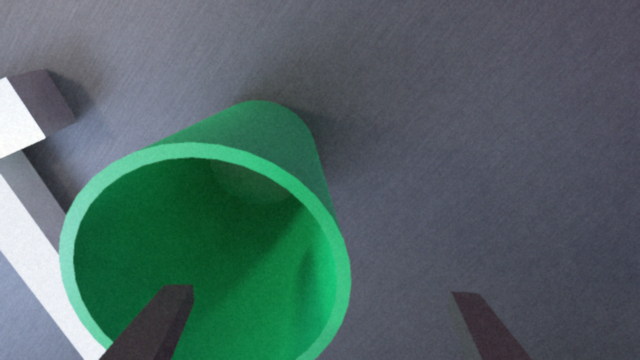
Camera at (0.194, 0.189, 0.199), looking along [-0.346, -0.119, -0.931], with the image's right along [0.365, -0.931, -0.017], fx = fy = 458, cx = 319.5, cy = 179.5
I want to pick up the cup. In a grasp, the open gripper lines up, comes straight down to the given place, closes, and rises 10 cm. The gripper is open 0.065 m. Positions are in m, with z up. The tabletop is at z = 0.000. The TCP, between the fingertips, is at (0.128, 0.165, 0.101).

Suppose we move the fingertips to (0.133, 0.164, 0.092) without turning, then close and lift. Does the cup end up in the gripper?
Yes.
